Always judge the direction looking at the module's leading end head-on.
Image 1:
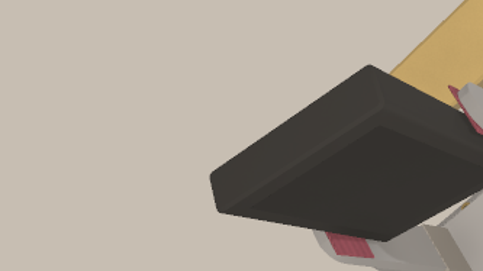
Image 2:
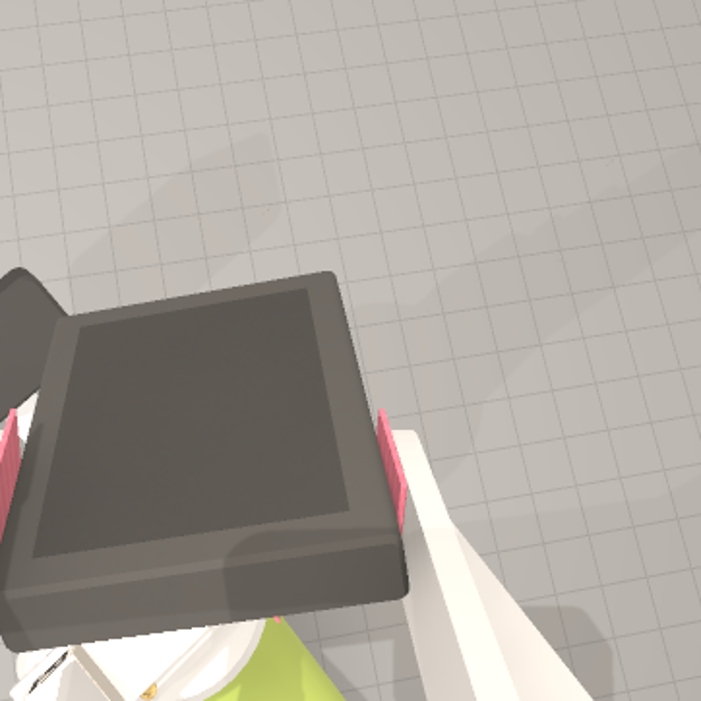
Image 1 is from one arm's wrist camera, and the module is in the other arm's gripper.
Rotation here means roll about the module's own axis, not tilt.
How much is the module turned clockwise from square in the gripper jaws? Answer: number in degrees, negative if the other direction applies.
12

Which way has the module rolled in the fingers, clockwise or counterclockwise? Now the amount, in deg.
clockwise, 12°
